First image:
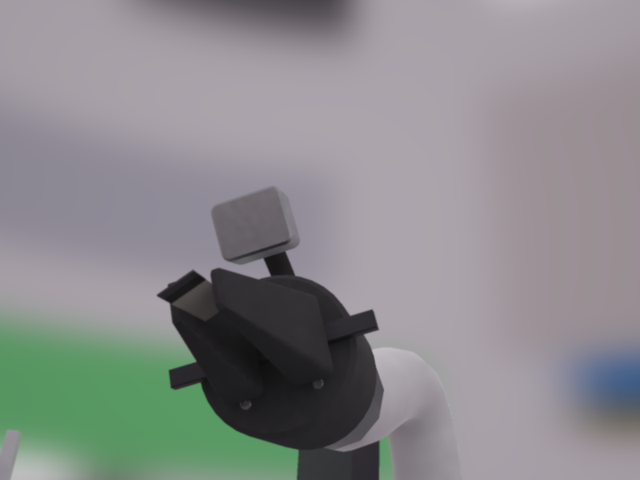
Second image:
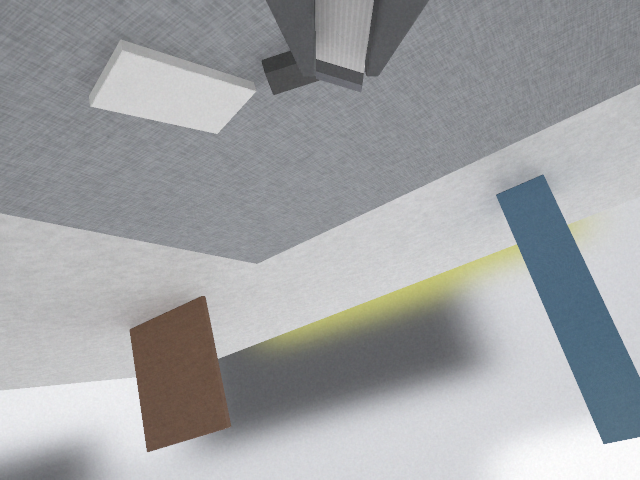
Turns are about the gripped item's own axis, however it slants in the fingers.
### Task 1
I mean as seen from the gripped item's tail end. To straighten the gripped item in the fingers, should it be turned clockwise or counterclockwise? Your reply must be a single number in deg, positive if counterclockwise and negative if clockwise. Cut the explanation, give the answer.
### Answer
19
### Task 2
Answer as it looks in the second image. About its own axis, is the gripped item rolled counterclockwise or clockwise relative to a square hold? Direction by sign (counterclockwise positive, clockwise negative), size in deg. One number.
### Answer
-19
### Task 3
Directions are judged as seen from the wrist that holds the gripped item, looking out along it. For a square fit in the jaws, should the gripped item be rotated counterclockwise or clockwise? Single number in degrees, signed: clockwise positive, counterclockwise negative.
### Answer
-19
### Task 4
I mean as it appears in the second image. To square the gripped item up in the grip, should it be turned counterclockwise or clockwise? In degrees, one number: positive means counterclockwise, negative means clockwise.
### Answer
19
